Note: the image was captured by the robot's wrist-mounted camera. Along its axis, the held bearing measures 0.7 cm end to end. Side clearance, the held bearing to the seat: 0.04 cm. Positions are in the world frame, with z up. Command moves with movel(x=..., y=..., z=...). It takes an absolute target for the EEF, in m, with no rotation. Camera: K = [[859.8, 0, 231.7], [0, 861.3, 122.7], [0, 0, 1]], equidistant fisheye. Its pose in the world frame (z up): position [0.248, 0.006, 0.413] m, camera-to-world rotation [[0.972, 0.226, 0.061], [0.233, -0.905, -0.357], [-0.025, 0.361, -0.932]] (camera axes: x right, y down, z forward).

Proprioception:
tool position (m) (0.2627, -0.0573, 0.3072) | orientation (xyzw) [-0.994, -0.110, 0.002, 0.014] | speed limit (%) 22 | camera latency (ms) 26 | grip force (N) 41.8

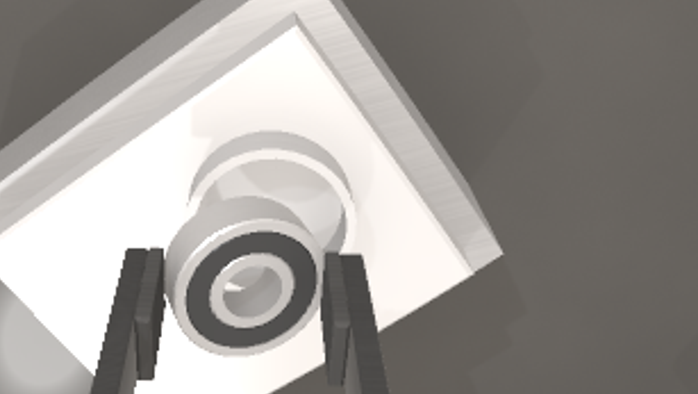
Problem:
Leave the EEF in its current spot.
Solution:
movel(x=0.2627, y=-0.0573, z=0.3072)

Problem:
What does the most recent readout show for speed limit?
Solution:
22%

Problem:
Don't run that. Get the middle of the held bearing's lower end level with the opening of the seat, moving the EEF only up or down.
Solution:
movel(x=0.2627, y=-0.0573, z=0.2980)
